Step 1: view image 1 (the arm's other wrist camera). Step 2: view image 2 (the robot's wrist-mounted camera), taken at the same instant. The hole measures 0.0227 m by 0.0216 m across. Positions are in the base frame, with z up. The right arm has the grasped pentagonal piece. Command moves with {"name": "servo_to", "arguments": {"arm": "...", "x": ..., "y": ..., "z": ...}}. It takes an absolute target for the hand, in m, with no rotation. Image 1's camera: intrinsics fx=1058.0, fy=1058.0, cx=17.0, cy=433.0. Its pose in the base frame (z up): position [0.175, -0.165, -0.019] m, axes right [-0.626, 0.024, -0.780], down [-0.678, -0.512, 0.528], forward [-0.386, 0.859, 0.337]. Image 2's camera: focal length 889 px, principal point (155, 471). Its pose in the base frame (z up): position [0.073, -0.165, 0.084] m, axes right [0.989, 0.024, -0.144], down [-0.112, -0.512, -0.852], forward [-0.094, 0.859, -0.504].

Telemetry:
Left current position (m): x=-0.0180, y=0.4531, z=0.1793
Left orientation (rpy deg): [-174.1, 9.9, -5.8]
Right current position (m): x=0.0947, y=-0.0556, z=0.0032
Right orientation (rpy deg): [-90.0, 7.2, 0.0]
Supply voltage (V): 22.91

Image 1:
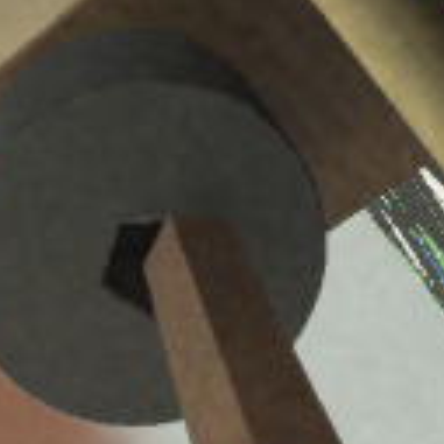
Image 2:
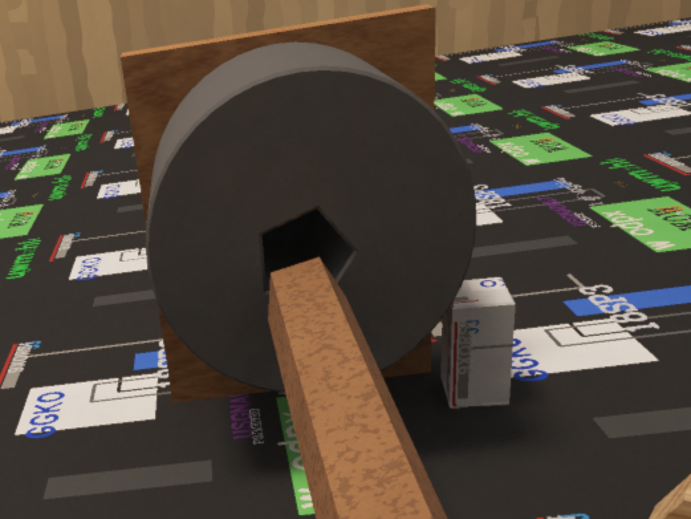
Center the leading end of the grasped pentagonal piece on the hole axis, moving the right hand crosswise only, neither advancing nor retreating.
{"name": "servo_to", "arguments": {"arm": "right", "x": 0.0959, "y": -0.0556, "z": 0.0112}}
